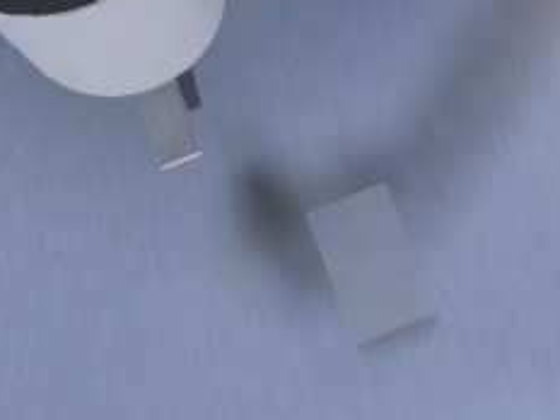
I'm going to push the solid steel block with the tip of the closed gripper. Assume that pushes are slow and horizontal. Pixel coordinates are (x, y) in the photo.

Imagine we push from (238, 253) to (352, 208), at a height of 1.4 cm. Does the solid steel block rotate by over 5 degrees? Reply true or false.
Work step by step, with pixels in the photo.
In the photo, it goes mostly right.
The center of mass is at (373, 267).
The push's line passes above the center of mass.
Pushing right, above the center of mass, turns it clockwise.
Answer: true
